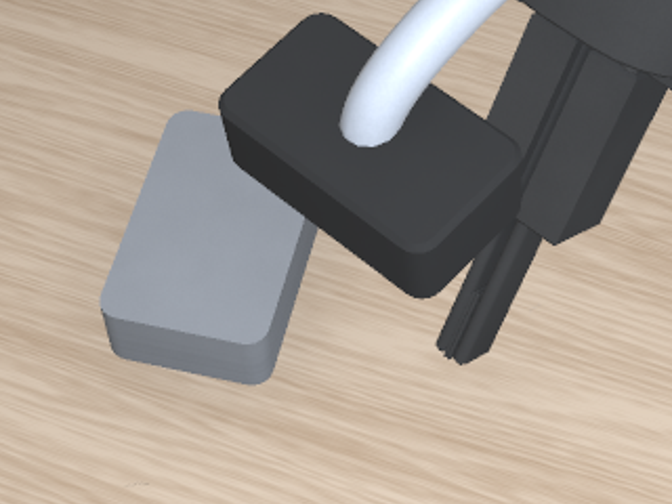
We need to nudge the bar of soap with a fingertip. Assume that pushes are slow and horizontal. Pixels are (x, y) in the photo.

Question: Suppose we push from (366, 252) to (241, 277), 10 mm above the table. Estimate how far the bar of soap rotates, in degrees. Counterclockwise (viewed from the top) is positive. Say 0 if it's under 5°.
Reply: -22
